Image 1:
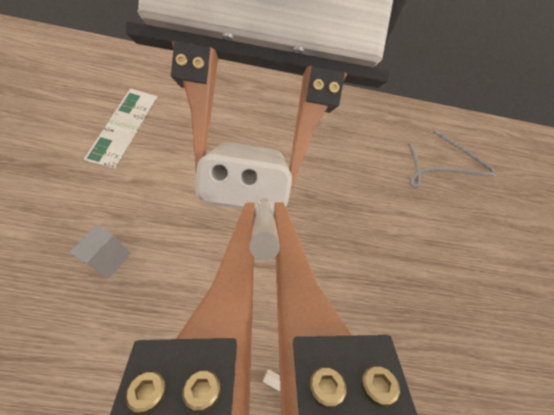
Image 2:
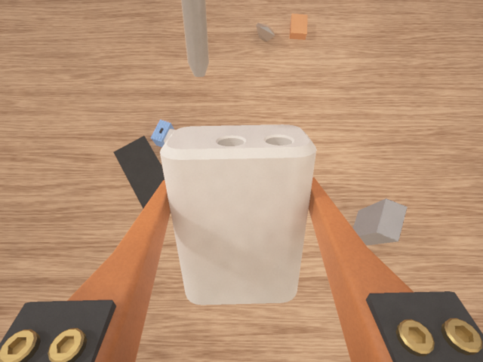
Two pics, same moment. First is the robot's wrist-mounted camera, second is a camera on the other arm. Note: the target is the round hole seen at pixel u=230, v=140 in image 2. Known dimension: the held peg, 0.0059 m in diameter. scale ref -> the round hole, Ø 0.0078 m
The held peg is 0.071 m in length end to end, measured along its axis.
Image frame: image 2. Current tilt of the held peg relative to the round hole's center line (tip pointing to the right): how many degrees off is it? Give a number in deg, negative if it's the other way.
-1
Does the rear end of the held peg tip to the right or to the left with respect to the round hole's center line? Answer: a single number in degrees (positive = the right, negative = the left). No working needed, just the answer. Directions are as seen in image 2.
1
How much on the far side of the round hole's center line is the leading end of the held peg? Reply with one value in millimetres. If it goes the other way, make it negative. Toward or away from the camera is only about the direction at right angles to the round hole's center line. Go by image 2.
7
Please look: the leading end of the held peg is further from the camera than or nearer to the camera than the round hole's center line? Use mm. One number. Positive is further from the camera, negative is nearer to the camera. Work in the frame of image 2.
7
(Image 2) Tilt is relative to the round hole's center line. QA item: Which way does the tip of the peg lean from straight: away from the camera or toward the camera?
The tip leans 10° away from the camera.
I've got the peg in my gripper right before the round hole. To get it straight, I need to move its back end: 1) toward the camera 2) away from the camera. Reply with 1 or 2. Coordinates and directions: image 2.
2
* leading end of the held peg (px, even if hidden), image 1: (264, 203)
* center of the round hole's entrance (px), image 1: (249, 177)
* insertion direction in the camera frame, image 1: [-0.04, -0.30, 0.95]
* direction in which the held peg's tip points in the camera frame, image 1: [-0.04, -0.13, 0.99]
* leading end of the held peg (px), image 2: (199, 75)
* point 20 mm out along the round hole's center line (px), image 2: (228, 67)
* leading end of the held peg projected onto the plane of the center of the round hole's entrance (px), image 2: (204, 133)
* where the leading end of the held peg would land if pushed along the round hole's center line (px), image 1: (264, 193)
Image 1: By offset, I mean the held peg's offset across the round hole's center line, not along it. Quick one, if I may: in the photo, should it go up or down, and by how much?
Up, 8 mm
